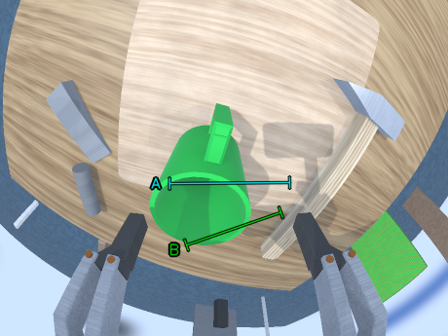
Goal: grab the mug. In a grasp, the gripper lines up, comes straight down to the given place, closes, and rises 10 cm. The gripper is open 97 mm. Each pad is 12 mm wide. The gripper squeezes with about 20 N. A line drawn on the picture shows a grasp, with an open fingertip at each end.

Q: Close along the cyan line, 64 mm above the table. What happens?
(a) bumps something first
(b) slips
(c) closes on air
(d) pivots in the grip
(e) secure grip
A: a
